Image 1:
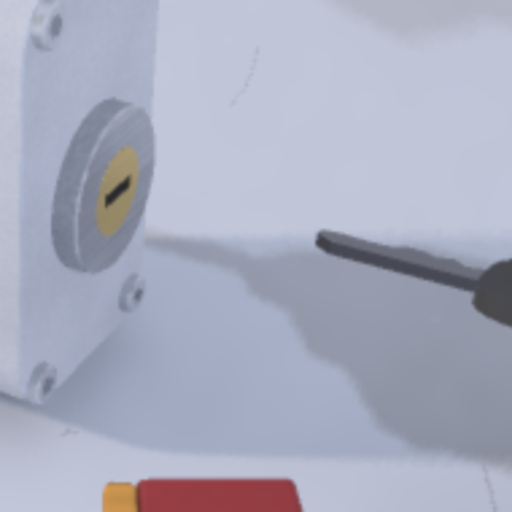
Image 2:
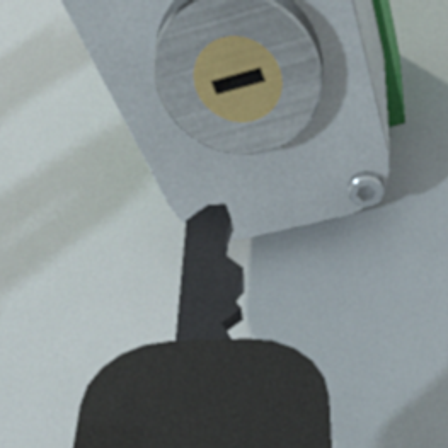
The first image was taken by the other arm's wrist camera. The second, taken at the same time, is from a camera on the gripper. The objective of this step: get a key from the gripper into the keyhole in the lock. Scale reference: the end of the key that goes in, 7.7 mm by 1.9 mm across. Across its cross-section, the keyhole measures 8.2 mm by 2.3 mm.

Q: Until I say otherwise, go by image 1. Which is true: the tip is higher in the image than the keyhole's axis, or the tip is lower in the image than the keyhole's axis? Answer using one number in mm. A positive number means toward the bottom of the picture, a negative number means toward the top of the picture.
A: -1.5
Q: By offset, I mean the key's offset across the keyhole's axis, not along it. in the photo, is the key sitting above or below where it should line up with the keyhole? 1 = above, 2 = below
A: 1
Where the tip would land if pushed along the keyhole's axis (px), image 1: (118, 180)
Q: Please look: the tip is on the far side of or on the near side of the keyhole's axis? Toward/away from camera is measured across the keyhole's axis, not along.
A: Near side
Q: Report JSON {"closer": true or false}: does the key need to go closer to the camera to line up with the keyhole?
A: {"closer": false}
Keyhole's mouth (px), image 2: (238, 81)
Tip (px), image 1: (318, 237)
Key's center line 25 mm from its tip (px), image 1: (487, 281)
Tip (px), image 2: (217, 210)
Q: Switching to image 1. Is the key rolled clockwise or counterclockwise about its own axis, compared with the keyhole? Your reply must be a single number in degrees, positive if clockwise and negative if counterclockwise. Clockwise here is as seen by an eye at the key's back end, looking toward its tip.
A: 15
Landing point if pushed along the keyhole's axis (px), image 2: (234, 70)
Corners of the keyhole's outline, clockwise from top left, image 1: (105, 195), (130, 173), (129, 187), (104, 209)
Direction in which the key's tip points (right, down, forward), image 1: [-0.88, -0.32, 0.35]
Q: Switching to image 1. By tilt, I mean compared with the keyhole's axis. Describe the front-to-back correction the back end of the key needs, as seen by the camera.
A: Leaning toward the camera
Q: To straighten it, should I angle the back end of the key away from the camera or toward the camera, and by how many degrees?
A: Toward the camera, 2 degrees
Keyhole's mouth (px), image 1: (117, 191)
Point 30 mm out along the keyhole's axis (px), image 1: (299, 243)
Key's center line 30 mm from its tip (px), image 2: (208, 386)
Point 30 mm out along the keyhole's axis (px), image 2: (224, 207)
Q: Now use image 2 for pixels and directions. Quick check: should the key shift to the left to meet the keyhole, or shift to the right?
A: It should shift to the right.
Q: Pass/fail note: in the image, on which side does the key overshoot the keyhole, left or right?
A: Left
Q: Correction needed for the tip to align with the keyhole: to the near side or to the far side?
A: Far side
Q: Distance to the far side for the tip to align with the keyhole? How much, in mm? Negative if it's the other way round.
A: 1.6
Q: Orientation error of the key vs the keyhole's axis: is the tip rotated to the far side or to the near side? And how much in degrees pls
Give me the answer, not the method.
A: Far side, 1 degree
